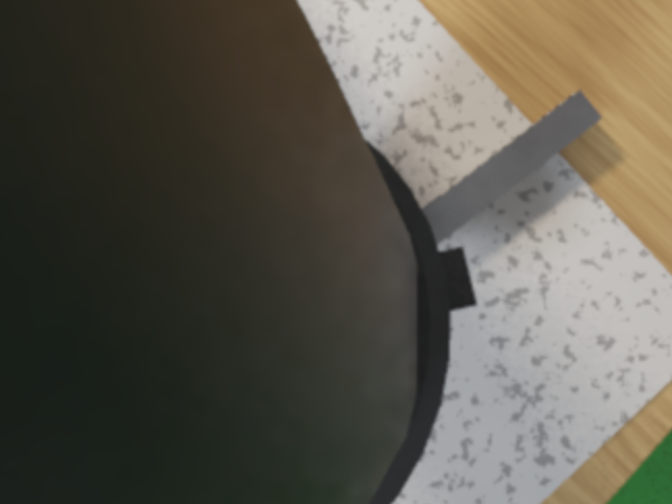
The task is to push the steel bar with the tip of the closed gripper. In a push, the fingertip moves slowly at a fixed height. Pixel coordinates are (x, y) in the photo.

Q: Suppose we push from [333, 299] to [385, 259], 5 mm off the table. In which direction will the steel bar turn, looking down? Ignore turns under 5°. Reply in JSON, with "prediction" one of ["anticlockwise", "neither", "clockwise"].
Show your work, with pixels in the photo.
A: In the photo, it goes mostly right.
The center of mass is at [484, 183].
The push's line passes through the center of mass.
Pushing right, through the center of mass, slides it with almost no turn.
Answer: {"prediction": "neither"}
